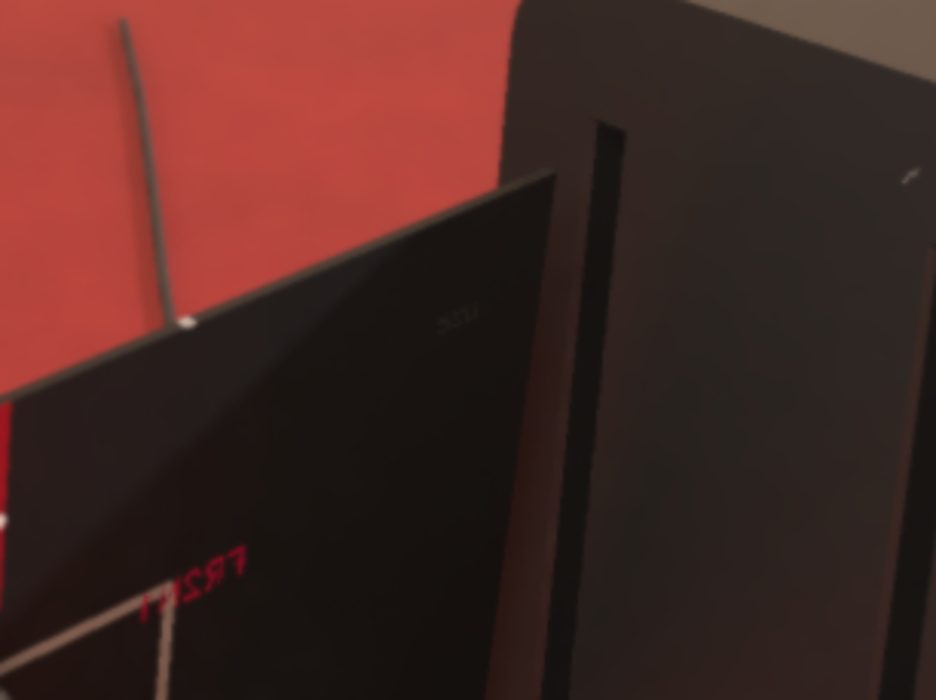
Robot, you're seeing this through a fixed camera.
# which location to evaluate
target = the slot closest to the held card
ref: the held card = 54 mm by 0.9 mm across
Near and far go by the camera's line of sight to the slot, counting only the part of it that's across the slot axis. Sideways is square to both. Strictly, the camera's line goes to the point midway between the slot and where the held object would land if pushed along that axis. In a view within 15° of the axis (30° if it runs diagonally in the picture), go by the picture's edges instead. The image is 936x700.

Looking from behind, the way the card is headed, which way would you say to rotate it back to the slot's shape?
Counterclockwise.
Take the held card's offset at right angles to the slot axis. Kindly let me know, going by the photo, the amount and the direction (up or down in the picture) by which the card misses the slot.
Up, 1 mm
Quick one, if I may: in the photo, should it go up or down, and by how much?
Down, 1 mm
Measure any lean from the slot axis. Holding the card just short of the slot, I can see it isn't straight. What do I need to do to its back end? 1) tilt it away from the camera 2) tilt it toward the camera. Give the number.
2
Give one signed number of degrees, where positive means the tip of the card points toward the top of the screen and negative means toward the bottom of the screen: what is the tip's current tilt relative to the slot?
4
